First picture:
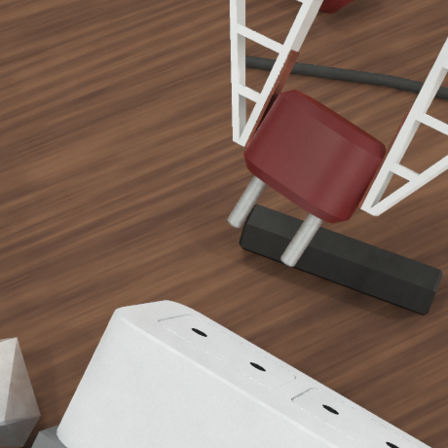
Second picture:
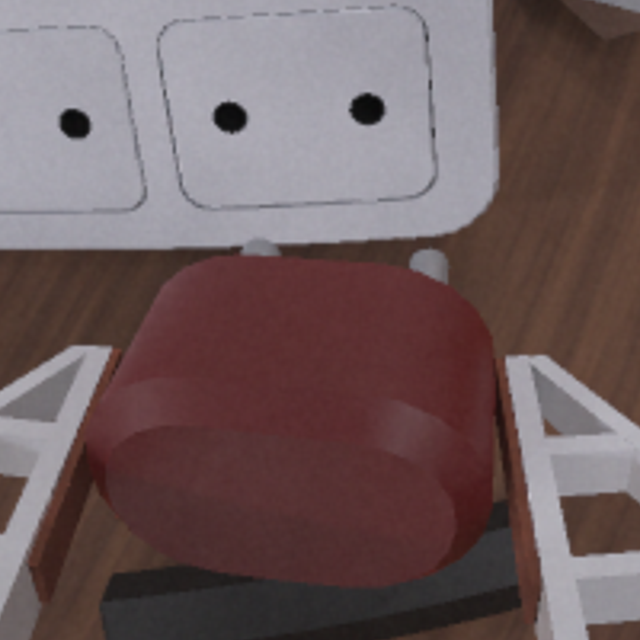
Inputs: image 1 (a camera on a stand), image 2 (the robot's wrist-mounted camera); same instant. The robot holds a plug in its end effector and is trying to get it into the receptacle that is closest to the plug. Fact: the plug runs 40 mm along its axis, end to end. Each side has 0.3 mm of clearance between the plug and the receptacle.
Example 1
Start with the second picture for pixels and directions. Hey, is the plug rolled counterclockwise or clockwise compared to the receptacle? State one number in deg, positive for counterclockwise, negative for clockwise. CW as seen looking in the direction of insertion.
-4.4
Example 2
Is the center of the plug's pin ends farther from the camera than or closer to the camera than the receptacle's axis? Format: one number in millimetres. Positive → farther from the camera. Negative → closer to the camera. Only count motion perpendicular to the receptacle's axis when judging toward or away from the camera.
3.4
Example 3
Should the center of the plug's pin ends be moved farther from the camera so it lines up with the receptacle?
no
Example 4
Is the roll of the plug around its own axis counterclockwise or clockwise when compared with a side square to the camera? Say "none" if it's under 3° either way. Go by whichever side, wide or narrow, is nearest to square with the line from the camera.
counterclockwise
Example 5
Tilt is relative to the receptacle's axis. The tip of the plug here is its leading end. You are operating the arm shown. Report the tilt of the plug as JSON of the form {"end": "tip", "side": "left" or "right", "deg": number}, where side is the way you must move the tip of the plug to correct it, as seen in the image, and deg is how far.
{"end": "tip", "side": "left", "deg": 6.1}
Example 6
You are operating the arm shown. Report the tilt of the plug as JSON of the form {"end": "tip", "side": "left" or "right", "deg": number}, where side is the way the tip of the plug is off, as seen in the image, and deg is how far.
{"end": "tip", "side": "right", "deg": 6.1}
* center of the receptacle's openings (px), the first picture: [228, 349]
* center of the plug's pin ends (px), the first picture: [259, 243]
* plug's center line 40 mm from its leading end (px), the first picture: [338, 118]
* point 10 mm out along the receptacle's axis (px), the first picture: [244, 317]
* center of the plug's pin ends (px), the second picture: [345, 258]
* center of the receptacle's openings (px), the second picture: [298, 113]
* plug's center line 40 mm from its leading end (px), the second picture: [276, 511]
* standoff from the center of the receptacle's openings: 29.0 mm
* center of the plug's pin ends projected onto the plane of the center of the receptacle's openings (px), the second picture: [352, 142]
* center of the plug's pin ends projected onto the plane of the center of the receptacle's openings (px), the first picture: [212, 335]
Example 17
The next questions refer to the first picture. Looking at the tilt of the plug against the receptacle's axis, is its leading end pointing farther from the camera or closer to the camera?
farther
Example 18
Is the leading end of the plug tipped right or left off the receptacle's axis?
left
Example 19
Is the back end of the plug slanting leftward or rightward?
It slants rightward.
